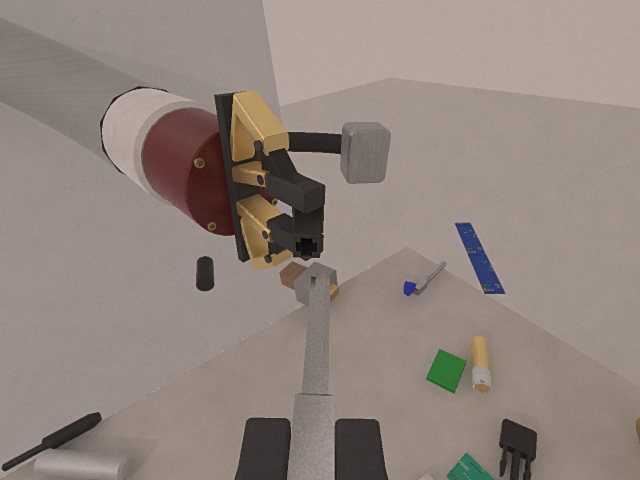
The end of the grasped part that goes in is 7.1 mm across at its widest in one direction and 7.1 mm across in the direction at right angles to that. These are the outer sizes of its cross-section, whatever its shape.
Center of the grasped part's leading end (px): [320, 279]

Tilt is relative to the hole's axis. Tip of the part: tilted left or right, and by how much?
Right by 1.9°

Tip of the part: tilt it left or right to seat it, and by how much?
Left by 1.9°
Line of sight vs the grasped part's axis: 43.9°

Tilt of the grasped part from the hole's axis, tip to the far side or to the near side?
Near side
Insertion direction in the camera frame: [0.00, -0.55, 0.84]
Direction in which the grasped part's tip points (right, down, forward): [0.03, -0.60, 0.80]

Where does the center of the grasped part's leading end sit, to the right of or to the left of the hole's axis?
Right
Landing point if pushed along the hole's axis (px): [320, 267]

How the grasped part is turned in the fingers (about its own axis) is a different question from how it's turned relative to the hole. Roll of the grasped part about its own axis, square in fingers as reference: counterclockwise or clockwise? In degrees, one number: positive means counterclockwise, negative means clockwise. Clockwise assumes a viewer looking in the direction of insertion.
0.1
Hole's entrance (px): [306, 247]

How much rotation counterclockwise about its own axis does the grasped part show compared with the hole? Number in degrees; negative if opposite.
0.0
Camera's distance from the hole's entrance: 12.3 cm
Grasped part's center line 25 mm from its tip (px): [317, 334]

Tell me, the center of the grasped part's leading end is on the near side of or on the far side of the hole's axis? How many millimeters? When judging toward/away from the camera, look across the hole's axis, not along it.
Far side, 9.6 mm
